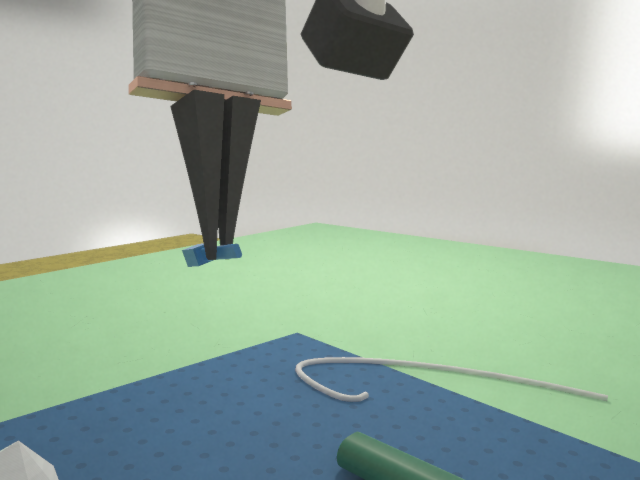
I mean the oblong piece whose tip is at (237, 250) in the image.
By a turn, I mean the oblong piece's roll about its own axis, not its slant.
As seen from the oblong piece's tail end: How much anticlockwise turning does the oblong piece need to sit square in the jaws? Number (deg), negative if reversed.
19.1
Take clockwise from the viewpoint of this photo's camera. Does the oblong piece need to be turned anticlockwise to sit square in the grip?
no
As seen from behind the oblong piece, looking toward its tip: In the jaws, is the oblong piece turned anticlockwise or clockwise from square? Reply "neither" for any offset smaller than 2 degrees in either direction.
clockwise
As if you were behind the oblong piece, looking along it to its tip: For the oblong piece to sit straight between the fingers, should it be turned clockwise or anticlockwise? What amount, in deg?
anticlockwise, 19.1 degrees
